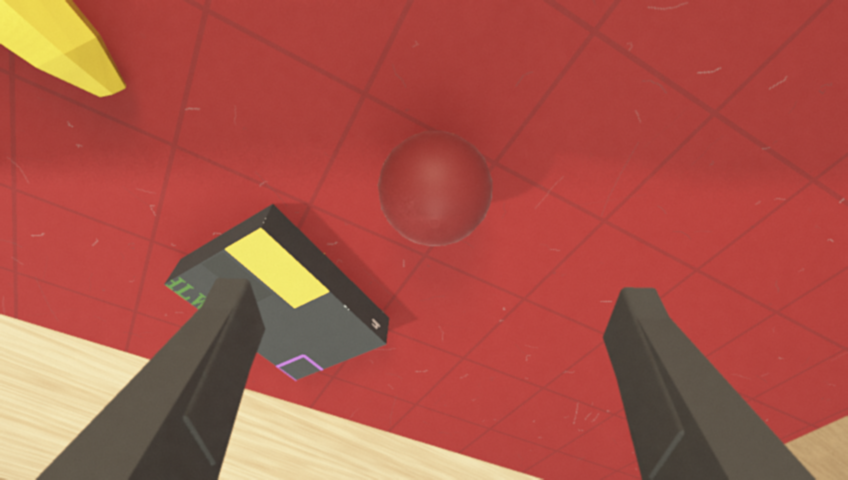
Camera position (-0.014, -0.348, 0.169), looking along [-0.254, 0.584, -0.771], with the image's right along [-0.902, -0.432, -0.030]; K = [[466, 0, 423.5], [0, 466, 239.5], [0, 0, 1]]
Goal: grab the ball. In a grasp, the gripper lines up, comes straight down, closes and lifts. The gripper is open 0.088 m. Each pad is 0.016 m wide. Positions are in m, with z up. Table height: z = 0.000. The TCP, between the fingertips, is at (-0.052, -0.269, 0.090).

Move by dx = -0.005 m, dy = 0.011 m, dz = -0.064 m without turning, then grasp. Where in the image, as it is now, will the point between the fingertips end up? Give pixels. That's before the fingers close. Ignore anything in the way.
(435, 201)

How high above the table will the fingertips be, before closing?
0.026 m

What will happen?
It's held firmly, and lifts cleanly.

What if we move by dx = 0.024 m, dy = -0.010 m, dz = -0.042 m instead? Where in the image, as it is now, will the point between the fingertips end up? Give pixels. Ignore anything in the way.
(375, 155)

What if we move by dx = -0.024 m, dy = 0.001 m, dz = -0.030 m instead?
(500, 263)

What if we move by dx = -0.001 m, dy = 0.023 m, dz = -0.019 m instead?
(404, 308)

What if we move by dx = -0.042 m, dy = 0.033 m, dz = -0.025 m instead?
(498, 350)

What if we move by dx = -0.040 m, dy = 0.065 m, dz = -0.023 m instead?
(452, 397)

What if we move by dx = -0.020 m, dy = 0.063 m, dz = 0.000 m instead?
(403, 438)

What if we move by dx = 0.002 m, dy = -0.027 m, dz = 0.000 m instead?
(481, 231)

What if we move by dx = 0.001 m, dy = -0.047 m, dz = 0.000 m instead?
(535, 160)
